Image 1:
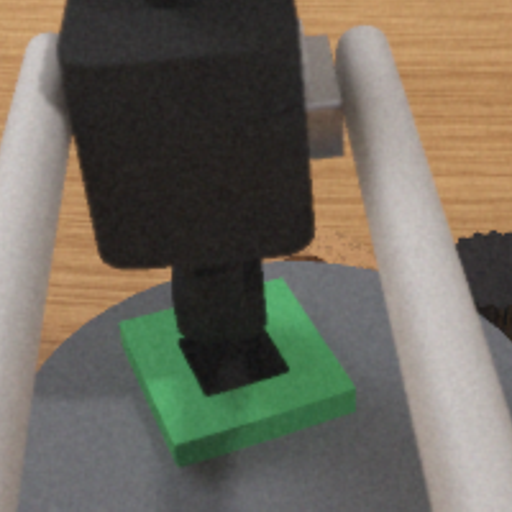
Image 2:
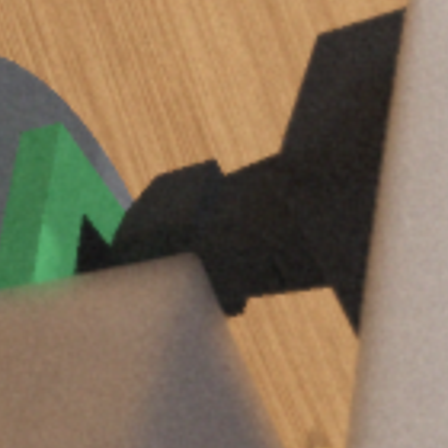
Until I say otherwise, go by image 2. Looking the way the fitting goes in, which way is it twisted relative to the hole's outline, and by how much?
Clockwise, 18.6°

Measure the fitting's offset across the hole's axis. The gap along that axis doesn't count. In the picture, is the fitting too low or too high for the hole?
It's too high in the picture.

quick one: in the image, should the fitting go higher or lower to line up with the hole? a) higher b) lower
b

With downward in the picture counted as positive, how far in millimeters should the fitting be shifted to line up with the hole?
+2.9 mm

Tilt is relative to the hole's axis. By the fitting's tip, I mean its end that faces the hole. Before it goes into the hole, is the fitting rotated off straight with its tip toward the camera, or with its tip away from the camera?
It's rotated with its tip away from the camera.

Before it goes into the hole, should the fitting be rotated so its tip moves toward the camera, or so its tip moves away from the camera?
It should be rotated so its tip moves toward the camera.

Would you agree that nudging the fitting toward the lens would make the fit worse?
No

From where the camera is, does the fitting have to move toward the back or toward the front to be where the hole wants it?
front

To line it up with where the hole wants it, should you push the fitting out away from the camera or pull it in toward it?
Pull in

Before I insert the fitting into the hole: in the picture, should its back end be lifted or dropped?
Dropped
